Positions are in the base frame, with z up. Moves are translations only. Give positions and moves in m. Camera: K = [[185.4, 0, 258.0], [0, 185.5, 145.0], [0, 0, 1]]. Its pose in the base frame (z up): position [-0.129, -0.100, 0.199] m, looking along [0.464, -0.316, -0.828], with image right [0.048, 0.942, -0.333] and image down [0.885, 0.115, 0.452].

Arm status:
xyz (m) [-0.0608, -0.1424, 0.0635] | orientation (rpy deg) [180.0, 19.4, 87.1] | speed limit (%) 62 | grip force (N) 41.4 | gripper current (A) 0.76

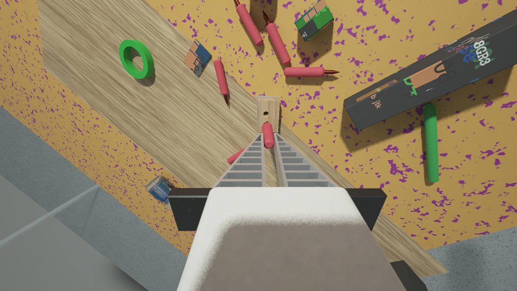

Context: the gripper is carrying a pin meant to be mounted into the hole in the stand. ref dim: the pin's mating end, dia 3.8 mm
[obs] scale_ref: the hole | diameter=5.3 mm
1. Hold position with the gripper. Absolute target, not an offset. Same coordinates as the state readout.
[-0.0608, -0.1424, 0.0635]
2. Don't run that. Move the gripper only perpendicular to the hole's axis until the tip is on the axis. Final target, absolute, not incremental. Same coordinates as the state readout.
[-0.0636, -0.1429, 0.0637]
